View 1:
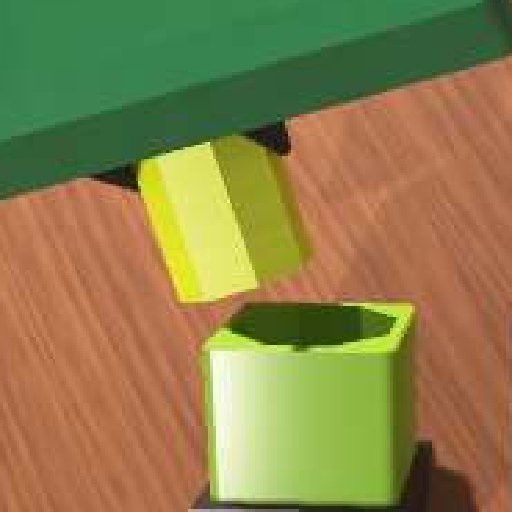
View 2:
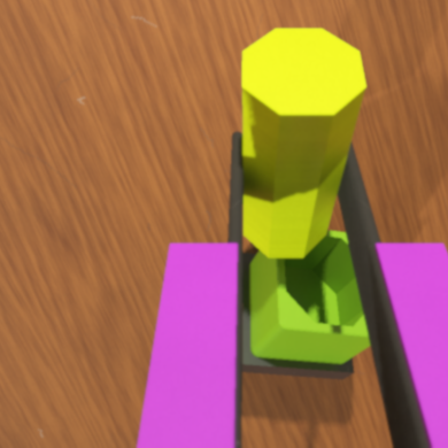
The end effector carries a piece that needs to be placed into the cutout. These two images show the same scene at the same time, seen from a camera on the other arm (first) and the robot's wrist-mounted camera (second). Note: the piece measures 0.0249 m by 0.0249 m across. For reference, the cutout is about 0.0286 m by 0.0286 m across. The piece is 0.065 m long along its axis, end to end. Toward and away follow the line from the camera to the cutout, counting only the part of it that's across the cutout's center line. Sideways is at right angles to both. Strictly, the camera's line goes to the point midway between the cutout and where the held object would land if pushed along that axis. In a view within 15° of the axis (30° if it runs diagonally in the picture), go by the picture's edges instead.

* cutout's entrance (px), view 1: (315, 324)
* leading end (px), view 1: (248, 278)
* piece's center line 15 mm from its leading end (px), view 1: (222, 203)
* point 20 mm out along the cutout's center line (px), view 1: (311, 215)
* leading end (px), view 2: (284, 219)
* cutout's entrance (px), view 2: (329, 277)
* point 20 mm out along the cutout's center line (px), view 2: (358, 248)
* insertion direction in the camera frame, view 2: [-0.28, 0.59, 0.75]
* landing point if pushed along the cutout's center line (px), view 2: (278, 227)
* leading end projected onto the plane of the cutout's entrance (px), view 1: (249, 303)
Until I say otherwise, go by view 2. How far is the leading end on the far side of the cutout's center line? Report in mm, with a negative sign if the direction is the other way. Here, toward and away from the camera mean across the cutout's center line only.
1.7
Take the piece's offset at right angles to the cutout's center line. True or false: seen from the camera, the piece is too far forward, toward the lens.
False
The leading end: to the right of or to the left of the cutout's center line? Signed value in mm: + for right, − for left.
-21.4
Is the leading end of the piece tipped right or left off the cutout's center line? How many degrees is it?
right, 12°
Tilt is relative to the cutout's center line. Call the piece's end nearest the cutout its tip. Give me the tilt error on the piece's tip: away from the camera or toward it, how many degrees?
Away from the camera, 11°
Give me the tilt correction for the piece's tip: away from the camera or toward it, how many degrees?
Toward the camera, 11°
